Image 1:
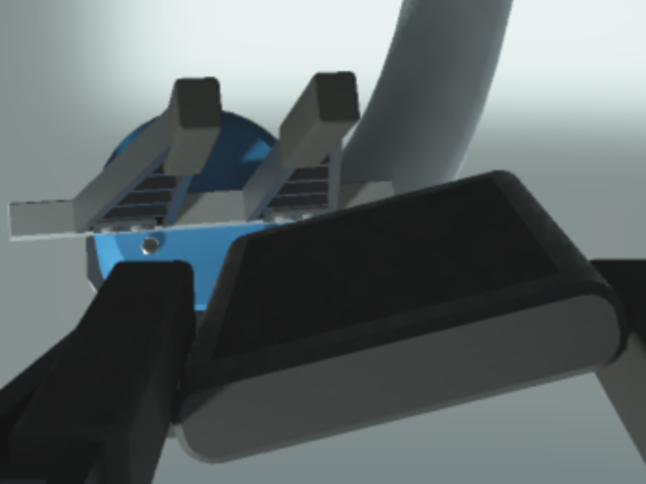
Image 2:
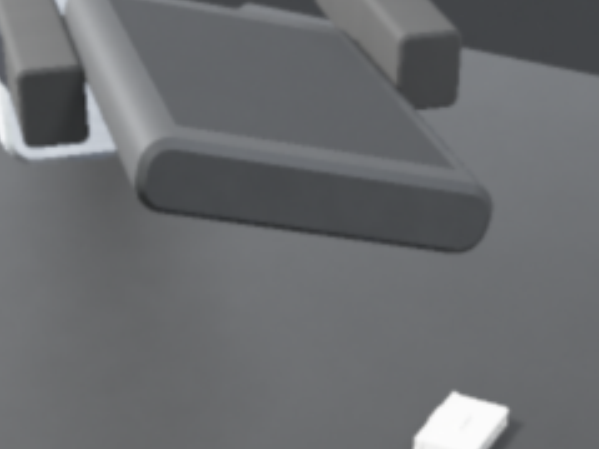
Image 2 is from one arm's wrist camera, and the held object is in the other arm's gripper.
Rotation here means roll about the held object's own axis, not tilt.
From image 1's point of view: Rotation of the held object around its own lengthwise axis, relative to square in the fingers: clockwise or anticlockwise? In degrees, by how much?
anticlockwise, 14°

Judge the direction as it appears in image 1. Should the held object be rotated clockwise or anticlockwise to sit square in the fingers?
clockwise
